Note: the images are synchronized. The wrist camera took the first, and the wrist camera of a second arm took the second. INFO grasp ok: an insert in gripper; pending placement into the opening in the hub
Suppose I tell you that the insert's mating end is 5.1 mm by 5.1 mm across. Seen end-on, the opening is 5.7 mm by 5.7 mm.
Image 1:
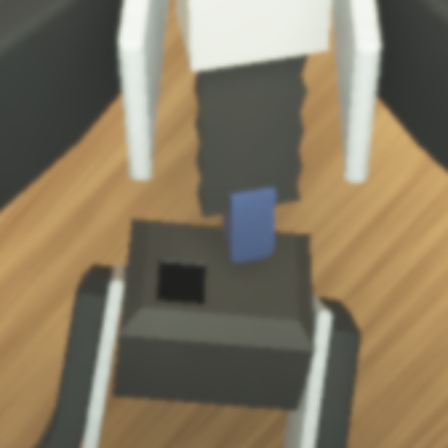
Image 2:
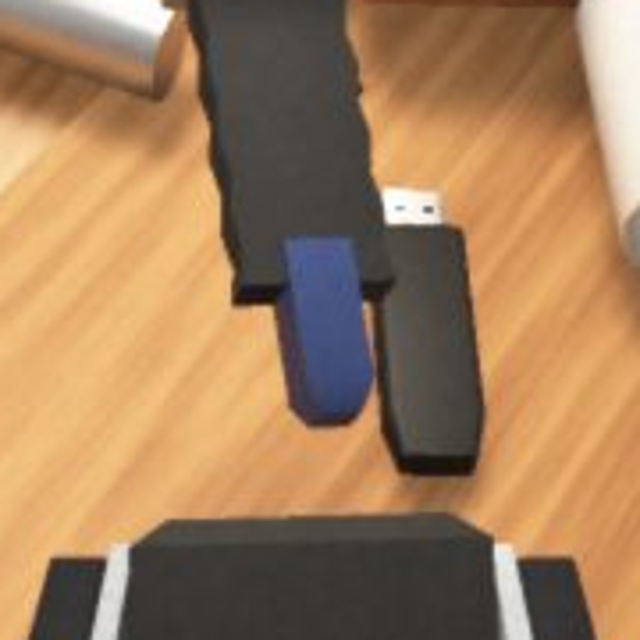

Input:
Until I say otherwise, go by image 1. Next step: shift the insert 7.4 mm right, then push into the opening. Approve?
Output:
Not yet. That move goes the wrong way. Tilt the insert's tail end 7° right, pivoting on its tip. Turn it 13° clockwise, as seen from its tail end. Move the insert 7.4 mm left. Then slide it straight in.
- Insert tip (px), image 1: (248, 250)
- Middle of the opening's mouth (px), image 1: (181, 281)
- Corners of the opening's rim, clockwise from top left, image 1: (160, 260), (205, 264), (203, 303), (156, 299)
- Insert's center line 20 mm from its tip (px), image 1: (249, 135)
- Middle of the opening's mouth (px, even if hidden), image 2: (235, 533)
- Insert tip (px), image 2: (336, 420)
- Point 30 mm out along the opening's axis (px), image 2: (223, 139)
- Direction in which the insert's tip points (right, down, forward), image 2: [0.15, 0.97, -0.17]
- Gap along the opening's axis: 8.0 mm
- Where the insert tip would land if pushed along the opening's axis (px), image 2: (340, 528)
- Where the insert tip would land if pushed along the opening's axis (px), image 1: (240, 290)

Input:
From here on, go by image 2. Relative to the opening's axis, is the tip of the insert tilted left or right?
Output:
Right
